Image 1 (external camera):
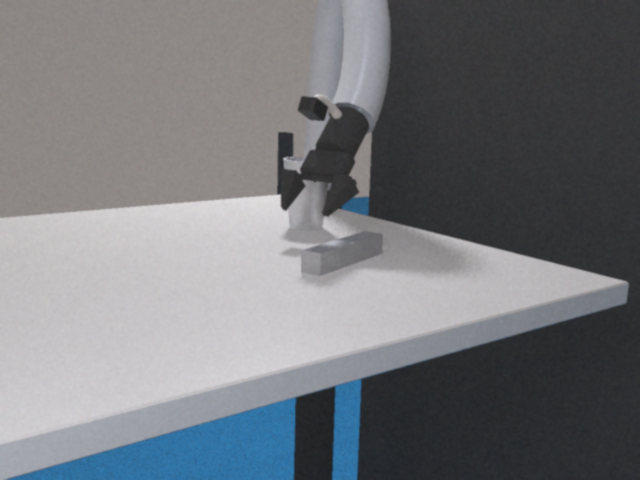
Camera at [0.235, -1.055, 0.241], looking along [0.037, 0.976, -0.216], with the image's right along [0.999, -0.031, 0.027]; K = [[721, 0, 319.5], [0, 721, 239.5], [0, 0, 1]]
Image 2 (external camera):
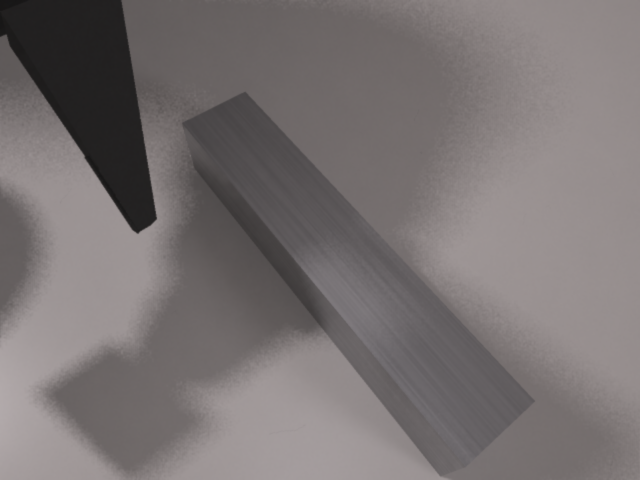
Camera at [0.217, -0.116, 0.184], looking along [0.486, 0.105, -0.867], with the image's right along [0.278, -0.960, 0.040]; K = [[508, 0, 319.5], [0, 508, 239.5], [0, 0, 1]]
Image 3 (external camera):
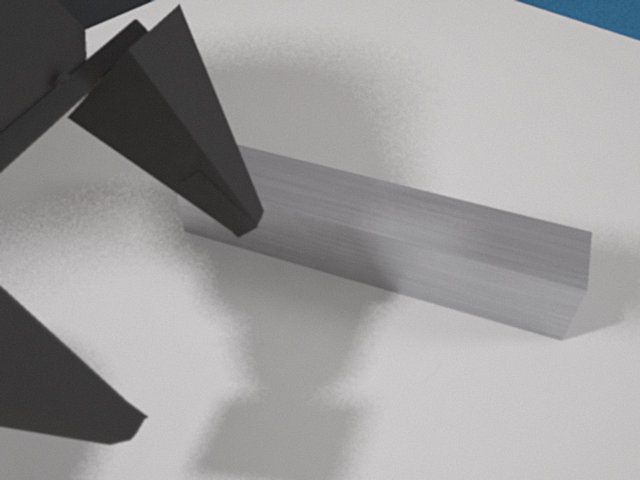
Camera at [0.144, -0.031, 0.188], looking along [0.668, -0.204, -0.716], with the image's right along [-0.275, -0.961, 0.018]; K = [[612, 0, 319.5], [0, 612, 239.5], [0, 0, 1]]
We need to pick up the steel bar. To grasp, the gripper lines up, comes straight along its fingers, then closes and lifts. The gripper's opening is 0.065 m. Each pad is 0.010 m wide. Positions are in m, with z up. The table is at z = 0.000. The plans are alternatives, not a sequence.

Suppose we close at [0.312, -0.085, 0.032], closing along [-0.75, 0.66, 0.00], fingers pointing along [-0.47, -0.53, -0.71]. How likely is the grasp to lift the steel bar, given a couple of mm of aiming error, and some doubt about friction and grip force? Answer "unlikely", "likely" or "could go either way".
could go either way

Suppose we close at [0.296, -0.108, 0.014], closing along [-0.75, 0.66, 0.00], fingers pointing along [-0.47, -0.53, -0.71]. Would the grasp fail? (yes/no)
no

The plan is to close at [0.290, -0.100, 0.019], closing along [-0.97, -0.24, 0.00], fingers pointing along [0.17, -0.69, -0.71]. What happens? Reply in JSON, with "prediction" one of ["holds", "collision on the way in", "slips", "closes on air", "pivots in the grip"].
{"prediction": "collision on the way in"}

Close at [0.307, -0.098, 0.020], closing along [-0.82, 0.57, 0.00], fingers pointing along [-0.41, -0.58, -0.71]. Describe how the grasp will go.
It's held firmly, and lifts cleanly.
